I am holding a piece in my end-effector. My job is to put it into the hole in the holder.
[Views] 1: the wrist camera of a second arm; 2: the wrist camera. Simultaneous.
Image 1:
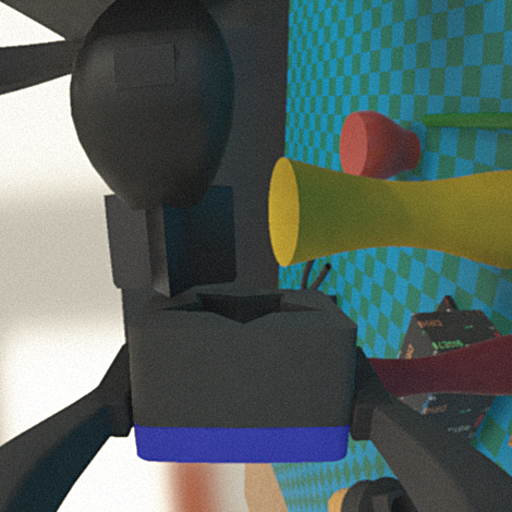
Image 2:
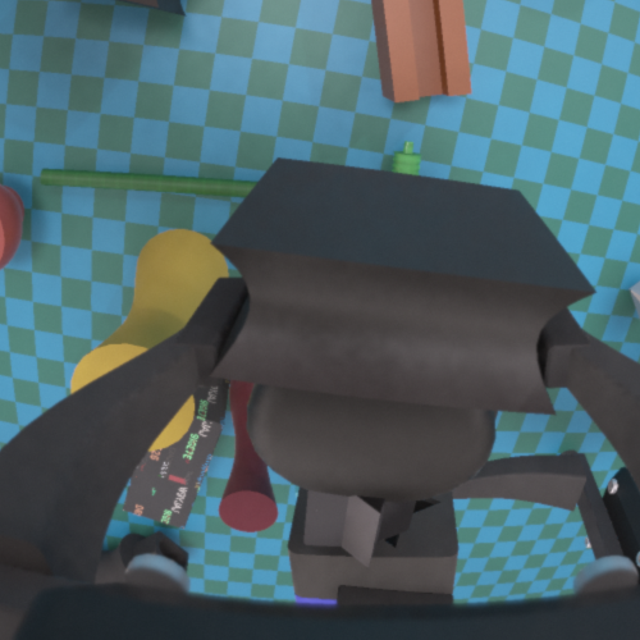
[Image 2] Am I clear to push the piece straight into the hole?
Not yet. Tilt the piece's tail end 8° to the left and 3° further from the camera, pivoting on its leading end. Move the piece 6.3 mm to the right and 14.8 mm further from the camera. Then guide it straight in.

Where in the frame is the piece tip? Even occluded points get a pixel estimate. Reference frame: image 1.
(176, 279)

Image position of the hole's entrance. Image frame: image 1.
(241, 304)

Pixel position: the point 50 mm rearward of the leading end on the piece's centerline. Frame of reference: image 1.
(162, 63)

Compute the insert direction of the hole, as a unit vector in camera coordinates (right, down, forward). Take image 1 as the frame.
[0.00, 0.97, 0.23]

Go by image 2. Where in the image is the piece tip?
(352, 526)

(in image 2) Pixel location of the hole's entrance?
(374, 501)

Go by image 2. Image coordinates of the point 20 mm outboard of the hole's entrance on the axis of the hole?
(374, 448)

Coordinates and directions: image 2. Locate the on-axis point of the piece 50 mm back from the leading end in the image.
(377, 373)

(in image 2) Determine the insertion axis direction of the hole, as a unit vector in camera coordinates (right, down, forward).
[0.00, 0.94, 0.33]

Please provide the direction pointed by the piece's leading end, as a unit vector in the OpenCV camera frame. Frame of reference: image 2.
[-0.13, 0.92, 0.37]

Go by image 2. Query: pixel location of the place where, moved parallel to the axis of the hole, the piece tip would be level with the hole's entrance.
(352, 538)

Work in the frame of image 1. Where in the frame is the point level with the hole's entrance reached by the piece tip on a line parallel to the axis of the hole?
(176, 300)

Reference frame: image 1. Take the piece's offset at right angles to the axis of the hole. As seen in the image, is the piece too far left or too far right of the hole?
Too far left
